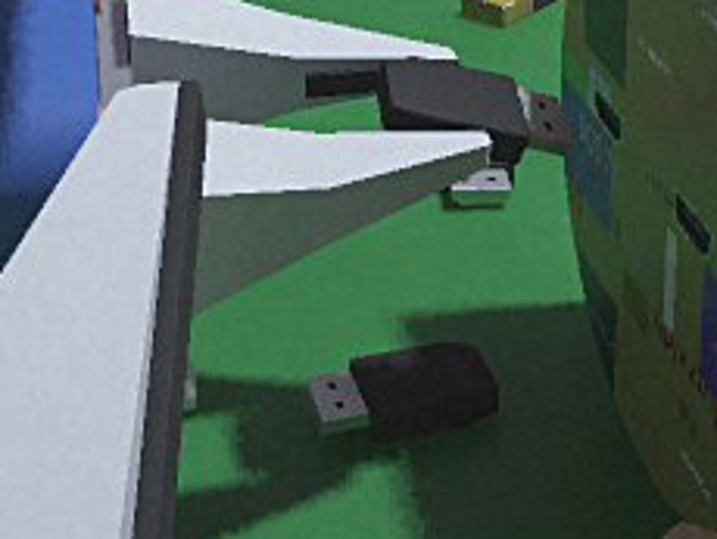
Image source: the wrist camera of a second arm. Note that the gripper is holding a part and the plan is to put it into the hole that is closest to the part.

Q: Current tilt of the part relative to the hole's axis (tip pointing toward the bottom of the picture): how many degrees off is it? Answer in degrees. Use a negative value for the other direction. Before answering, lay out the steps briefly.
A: Tip at [562, 129]
30 mm back along its center line: [406, 98]
If it were straight, that would be at [400, 146]
The difference has a component of 47.3 px toward the top of the picture
At about 5.73 px/mm, that's 47.3 / 5.73 = 8.3 mm
Its tail end leans asin(8.3 / 30) = 16° that way, so its tip points toward the bottom of the picture
Final answer: 16

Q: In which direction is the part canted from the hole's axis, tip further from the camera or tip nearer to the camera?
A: further

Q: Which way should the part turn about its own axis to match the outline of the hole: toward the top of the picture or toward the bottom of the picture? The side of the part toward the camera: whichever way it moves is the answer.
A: up

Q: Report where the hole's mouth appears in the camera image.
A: [608, 117]

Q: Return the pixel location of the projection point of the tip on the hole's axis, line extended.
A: [561, 122]

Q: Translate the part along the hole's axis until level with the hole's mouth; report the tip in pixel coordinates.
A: [609, 124]
